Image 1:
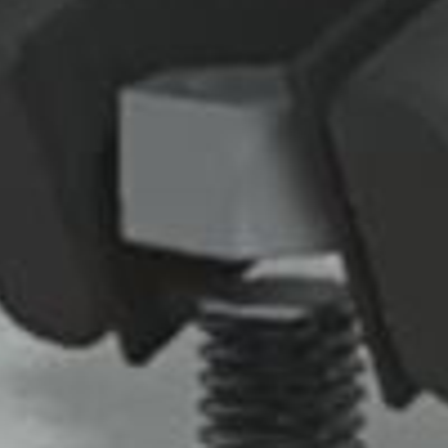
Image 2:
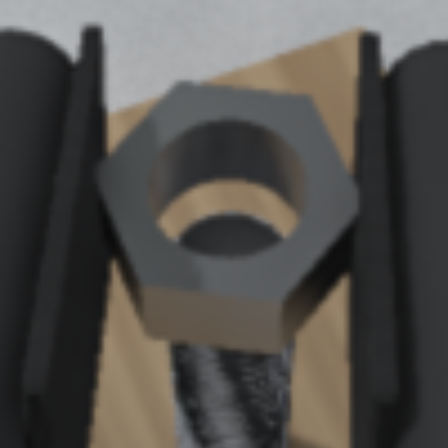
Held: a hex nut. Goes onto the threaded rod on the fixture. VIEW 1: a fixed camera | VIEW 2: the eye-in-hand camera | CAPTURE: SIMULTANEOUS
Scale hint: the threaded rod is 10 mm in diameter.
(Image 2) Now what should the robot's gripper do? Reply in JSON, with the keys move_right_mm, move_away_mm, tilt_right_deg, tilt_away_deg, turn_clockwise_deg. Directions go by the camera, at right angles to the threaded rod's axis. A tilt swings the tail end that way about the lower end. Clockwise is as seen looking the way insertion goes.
{"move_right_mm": 0.1, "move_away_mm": 0.0, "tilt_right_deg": 0, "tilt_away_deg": 0, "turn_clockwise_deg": 0}
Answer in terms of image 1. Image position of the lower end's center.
[282, 233]
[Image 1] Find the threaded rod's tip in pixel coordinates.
[281, 289]
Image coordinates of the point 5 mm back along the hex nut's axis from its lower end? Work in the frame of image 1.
[282, 146]
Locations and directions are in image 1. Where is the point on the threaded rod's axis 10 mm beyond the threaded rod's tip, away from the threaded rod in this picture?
[281, 115]
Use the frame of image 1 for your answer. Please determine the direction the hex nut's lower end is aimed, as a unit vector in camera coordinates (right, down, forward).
[0.00, 0.99, 0.15]
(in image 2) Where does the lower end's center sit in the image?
[229, 246]
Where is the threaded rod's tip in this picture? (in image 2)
[230, 267]
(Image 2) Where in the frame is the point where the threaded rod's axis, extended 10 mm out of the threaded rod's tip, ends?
[229, 200]
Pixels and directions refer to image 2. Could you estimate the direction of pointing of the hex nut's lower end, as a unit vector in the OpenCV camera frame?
[-0.01, 0.48, 0.88]
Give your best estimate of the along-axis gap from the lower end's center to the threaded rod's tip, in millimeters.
3
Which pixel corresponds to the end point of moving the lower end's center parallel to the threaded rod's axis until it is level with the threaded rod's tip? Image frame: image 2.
[229, 267]
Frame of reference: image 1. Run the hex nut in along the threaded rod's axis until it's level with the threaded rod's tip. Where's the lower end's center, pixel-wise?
[282, 290]
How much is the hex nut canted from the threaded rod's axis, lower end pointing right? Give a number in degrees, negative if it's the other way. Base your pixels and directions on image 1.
0
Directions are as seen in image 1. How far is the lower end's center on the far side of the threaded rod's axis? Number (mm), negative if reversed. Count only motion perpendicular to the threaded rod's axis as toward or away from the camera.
0
